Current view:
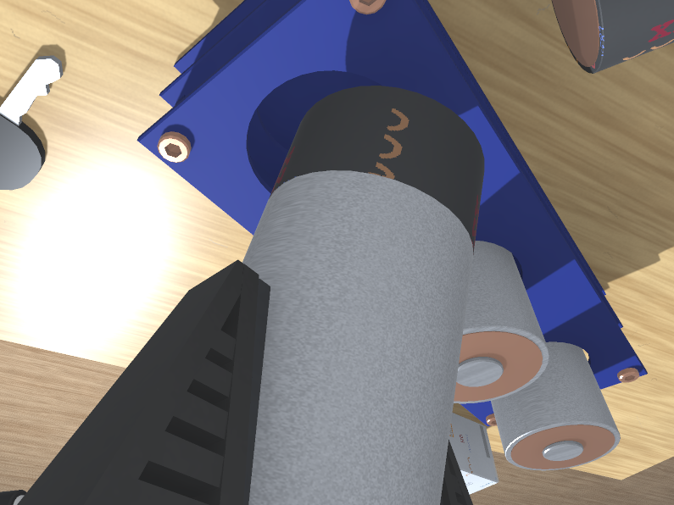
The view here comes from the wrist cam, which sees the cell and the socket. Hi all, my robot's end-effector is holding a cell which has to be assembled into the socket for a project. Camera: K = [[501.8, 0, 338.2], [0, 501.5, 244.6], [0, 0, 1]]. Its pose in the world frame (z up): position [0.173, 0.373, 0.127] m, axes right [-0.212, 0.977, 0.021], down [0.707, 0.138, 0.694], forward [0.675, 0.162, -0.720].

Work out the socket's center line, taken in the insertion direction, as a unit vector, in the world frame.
[0.00, 0.00, -1.00]
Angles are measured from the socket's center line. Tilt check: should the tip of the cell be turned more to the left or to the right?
left
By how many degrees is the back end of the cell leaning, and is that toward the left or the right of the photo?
17°, toward the left.
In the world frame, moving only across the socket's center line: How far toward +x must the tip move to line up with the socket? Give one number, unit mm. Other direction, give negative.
10
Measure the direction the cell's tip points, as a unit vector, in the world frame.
[-0.28, 0.21, -0.93]
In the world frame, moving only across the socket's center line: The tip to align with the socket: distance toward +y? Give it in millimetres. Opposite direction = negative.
-8
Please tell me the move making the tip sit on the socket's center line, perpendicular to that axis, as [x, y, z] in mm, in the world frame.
[10.3, -7.9, 0.0]
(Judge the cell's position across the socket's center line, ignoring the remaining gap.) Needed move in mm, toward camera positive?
-7 mm
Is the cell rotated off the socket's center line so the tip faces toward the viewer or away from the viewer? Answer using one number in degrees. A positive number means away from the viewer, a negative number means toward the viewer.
-12
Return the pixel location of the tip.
[387, 160]
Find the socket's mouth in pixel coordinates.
[330, 150]
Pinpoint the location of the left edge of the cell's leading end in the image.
[298, 149]
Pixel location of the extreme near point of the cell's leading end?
[379, 84]
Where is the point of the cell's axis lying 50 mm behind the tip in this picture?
[307, 455]
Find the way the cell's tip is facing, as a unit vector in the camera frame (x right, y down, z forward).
[0.25, -0.82, 0.52]
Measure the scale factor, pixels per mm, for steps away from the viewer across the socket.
4.1
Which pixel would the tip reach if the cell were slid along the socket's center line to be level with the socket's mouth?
[380, 114]
